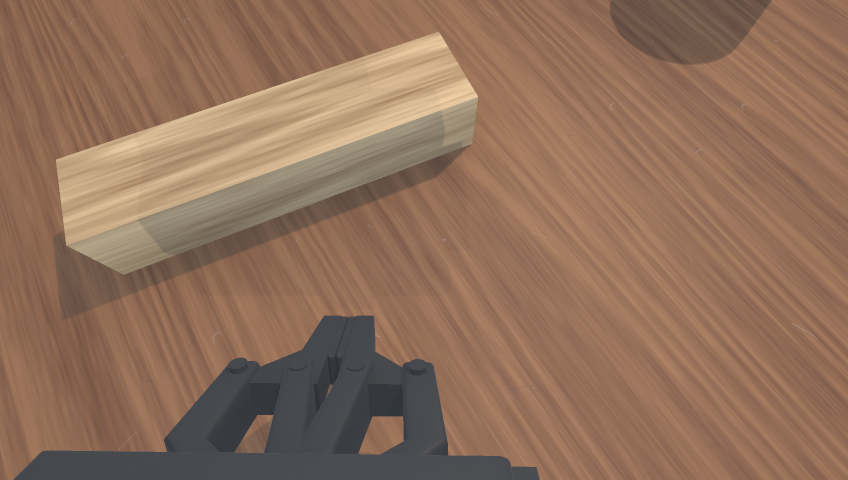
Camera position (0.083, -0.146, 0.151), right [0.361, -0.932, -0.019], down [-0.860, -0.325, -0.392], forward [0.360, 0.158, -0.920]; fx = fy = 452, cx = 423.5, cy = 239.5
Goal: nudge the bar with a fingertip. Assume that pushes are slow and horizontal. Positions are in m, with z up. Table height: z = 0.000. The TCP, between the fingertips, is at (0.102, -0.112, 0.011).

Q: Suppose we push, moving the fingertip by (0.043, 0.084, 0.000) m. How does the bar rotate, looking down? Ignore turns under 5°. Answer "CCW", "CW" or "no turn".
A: CW

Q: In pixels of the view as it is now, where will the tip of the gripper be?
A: (195, 142)
